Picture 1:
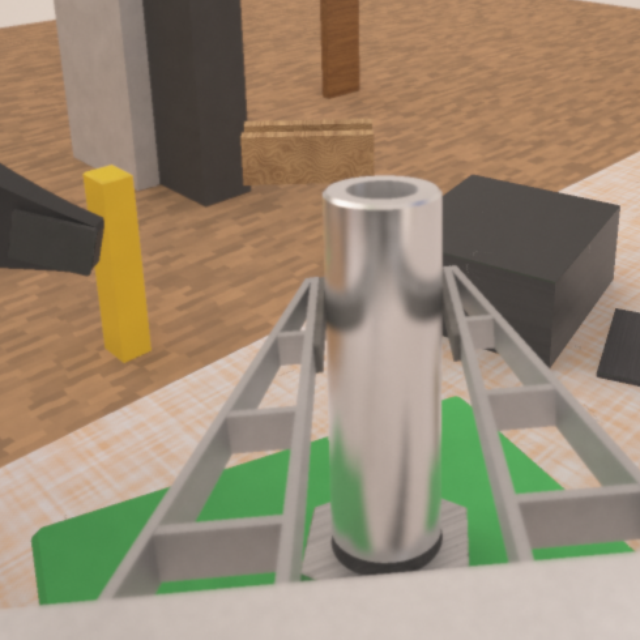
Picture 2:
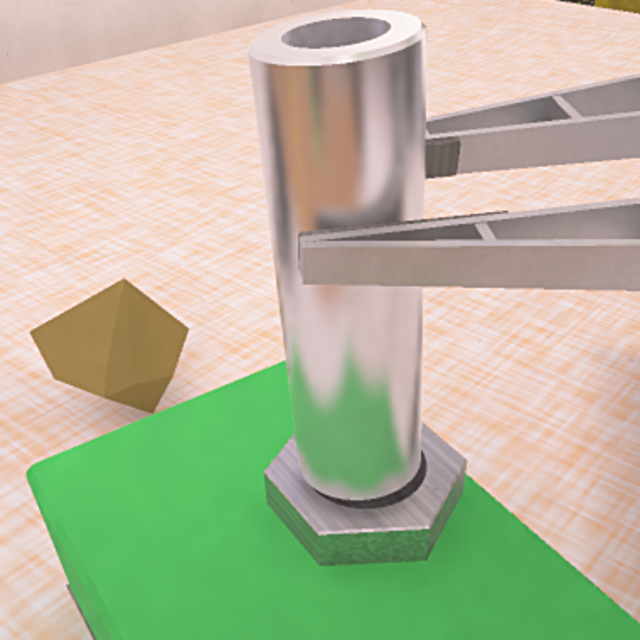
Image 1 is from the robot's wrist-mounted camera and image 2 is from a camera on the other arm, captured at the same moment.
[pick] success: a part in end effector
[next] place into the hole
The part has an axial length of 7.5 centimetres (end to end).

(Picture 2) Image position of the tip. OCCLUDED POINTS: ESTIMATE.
(358, 457)
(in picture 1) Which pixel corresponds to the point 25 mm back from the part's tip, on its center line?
(385, 418)
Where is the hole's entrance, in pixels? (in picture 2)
(364, 464)
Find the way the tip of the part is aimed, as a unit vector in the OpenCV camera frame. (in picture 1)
[0.01, 0.98, 0.20]
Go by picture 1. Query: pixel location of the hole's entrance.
(386, 537)
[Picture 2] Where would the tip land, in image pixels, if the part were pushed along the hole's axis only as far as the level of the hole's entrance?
(358, 465)
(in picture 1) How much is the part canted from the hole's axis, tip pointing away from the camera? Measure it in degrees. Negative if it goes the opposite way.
-2
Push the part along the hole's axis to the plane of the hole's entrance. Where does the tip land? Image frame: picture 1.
(386, 533)
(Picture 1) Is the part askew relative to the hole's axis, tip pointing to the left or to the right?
Left
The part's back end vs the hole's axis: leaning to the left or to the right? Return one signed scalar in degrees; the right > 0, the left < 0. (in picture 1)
2
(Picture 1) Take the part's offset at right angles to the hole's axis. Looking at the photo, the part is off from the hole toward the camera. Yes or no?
No
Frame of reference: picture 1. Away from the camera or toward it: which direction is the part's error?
Away from the camera.
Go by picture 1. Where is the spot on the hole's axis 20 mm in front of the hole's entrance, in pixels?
(382, 454)
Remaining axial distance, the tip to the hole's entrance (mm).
2 mm
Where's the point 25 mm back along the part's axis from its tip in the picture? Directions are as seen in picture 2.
(353, 349)
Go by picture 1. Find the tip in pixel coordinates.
(386, 525)
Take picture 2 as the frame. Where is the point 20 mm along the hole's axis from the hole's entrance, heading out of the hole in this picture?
(365, 383)
